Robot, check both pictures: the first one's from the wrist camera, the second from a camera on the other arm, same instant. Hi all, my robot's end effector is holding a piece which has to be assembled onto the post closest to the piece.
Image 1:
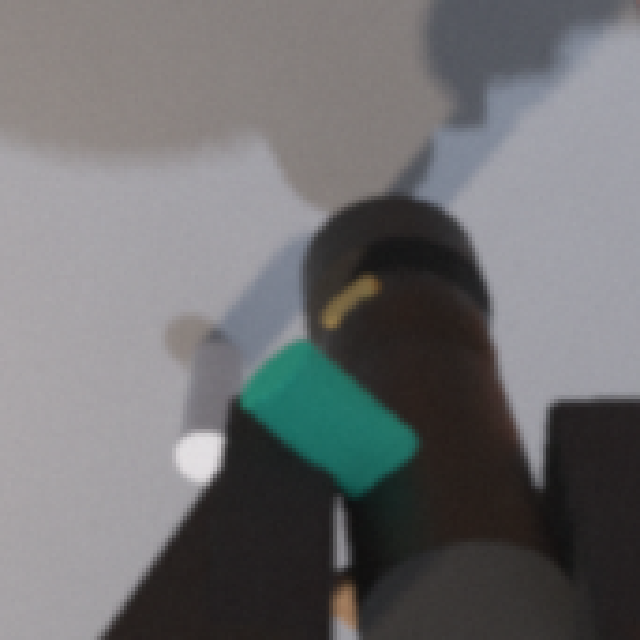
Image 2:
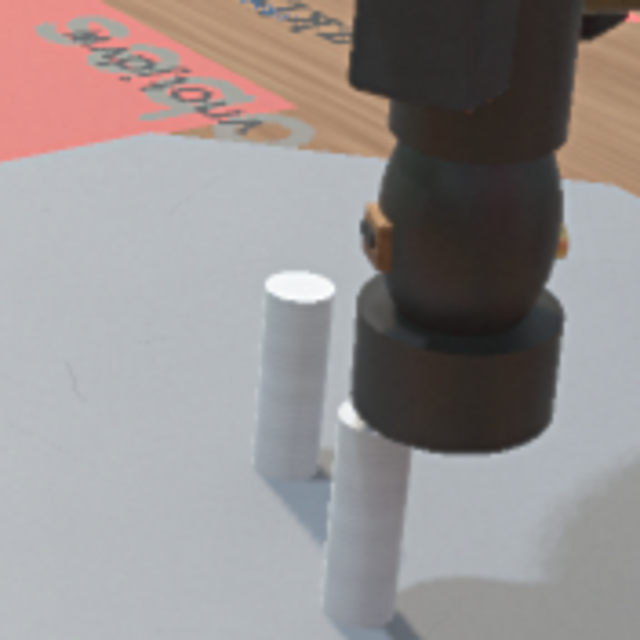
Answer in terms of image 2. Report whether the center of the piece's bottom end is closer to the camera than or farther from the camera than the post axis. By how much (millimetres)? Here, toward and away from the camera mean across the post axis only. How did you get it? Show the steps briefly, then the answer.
Image 2: leading end at (450,406), post at (377,415)
Image 1: leading end at (389,272), post at (396,315)
Let g be the gap along the axis, d the offset away from image 2's camera, and s the offset to the right in image 2
s ≈ 5.5 mm
In image 2 it looks 1.3 mm out along the axis: 0.89 g + 0.46 d - 0.01 s = 1.3
In image 1 it looks -0.2 mm across the axis (right is positive): -0.96 d - 0.29 s = -0.2
Solving: g = 2.3 mm, d = -1.5 mm
Final answer: Closer, 1.5 mm

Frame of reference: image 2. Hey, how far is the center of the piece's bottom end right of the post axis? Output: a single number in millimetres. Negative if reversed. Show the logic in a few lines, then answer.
Leading end at (450,406), post at (377,415)
Gap along the axis ≈ 2.3 mm
Pushed straight on, it lands at (447,431)
Its miss has a component of 71.8 px right
Scale that way ≈ 13.07 px/mm
Offset = 71.8 / 13.07 = 5.5 mm
Final answer: 5.5

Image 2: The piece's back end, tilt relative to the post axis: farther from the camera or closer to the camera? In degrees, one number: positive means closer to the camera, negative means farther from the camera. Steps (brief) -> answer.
Leading end at (450,406)
20 mm back along its center line: (473,169)
If it were straight, that would be at (478,164)
The difference has a component of 4.6 px closer to the camera
At about 5.01 px/mm, that's 4.6 / 5.01 = 0.9 mm
Its back end leans asin(0.9 / 20) = 3° that way, so its leading end points farther from the camera
Final answer: 3
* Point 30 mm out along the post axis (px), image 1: (418,512)
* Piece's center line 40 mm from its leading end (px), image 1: (452,555)
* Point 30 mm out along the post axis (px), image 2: (414,51)
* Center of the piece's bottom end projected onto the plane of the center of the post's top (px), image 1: (388,261)
